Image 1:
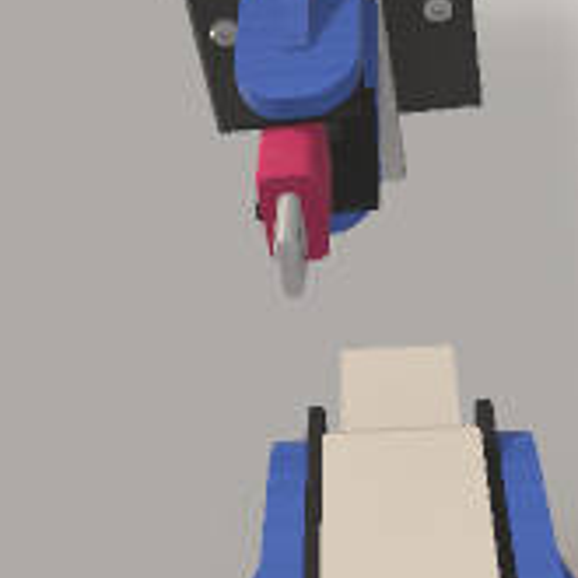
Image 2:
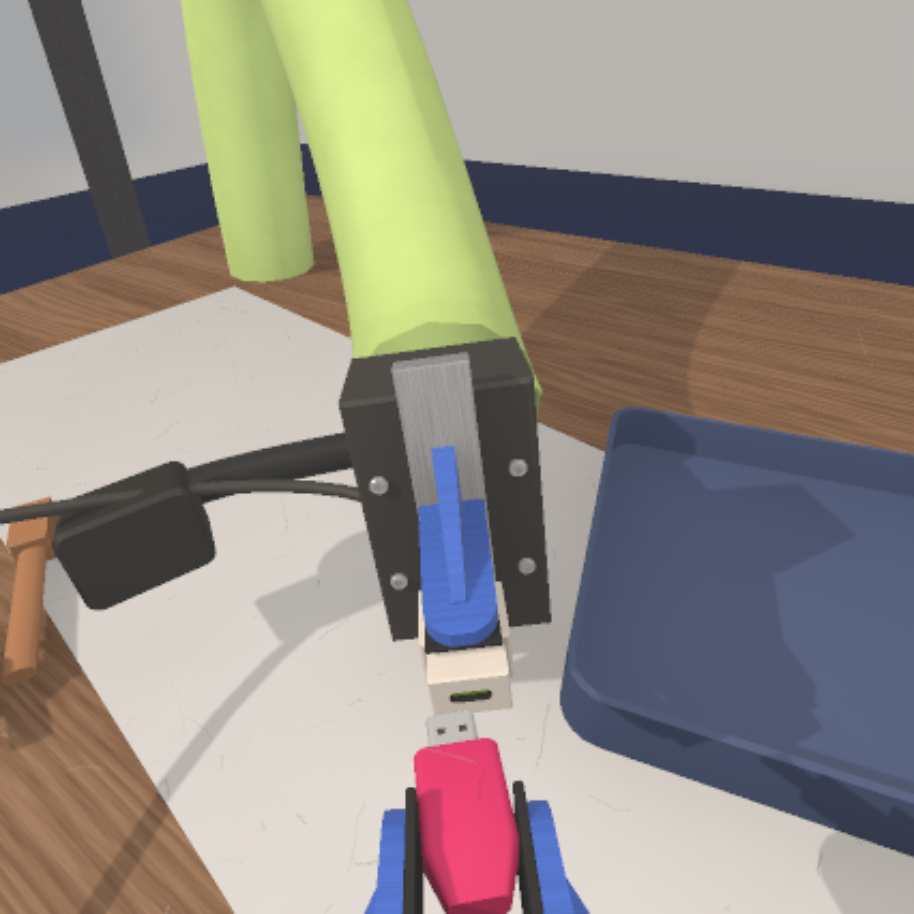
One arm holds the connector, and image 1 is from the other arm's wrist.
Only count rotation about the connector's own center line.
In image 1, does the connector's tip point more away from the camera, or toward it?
Toward
